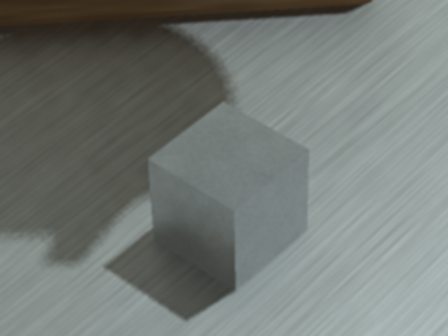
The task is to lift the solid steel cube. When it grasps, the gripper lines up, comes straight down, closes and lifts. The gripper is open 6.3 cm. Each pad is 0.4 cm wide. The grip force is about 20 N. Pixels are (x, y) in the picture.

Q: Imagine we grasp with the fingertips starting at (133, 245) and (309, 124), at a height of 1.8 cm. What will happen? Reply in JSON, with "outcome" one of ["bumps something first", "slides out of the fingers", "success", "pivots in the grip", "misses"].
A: {"outcome": "success"}
